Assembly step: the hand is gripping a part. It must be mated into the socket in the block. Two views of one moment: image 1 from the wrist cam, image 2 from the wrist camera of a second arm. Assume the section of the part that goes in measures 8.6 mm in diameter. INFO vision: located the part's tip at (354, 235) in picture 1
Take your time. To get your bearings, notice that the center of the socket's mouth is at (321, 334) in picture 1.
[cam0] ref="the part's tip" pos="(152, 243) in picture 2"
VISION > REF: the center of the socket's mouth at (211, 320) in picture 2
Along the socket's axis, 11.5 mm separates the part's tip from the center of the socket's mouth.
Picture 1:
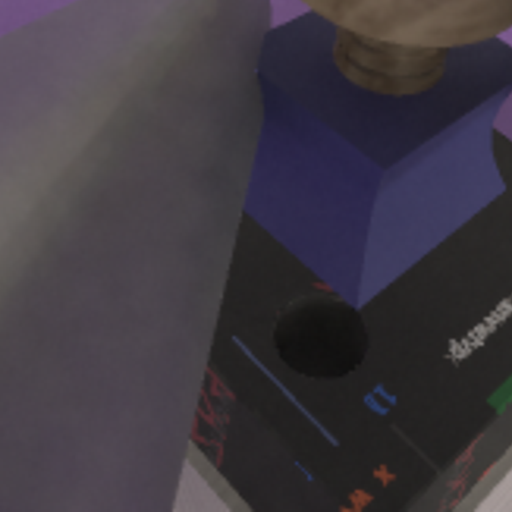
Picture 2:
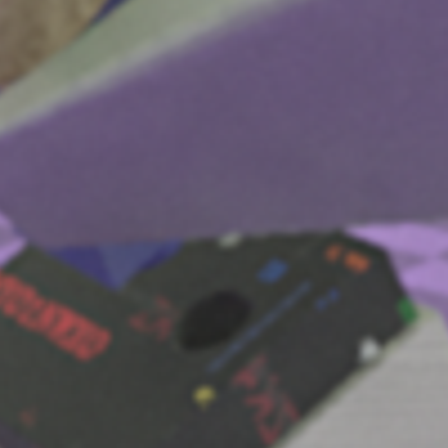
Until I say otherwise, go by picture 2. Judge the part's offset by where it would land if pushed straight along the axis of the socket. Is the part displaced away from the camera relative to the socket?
Yes
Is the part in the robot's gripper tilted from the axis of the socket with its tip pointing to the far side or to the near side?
Far side
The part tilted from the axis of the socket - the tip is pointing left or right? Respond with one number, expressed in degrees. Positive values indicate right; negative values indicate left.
1.4
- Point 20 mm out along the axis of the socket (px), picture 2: (135, 186)
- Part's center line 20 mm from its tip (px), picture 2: (69, 109)
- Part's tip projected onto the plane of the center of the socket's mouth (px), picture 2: (194, 318)
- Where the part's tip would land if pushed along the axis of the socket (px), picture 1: (333, 317)
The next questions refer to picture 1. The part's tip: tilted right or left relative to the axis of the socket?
Right
